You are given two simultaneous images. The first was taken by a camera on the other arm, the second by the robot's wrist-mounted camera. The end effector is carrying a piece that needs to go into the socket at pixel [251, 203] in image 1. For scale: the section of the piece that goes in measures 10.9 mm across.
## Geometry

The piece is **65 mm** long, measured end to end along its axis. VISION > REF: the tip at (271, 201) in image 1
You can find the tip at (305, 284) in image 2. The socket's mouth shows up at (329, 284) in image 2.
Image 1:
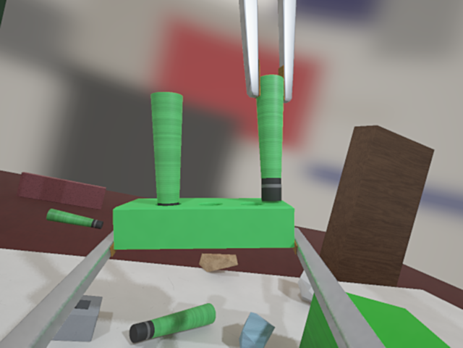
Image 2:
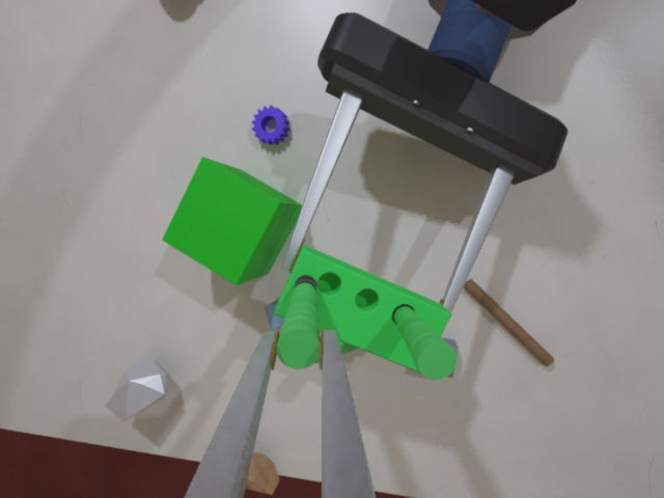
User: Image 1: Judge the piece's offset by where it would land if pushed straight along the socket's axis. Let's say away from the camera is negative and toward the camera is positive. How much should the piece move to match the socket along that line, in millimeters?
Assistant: +6.1 mm

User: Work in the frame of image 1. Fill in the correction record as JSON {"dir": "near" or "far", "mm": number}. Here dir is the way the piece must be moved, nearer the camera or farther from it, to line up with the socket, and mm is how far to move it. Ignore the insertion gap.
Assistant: {"dir": "near", "mm": 6.1}

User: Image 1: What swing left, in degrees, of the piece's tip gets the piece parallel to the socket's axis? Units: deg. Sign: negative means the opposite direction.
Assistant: 1.1

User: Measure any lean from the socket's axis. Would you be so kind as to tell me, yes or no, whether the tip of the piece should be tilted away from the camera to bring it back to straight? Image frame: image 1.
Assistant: Yes

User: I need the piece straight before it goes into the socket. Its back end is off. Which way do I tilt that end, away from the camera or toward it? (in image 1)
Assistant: Toward the camera.
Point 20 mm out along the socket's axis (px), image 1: (251, 164)
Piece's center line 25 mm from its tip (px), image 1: (270, 154)
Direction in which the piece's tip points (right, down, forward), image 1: [0.01, 1.00, -0.06]
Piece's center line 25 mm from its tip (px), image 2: (303, 304)
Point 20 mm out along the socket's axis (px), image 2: (331, 295)
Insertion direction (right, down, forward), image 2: [-0.07, -0.18, 0.98]
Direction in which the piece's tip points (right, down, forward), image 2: [-0.03, -0.27, 0.96]
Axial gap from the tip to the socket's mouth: 0.7 mm
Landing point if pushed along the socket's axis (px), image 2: (306, 284)
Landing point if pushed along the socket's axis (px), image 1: (271, 202)
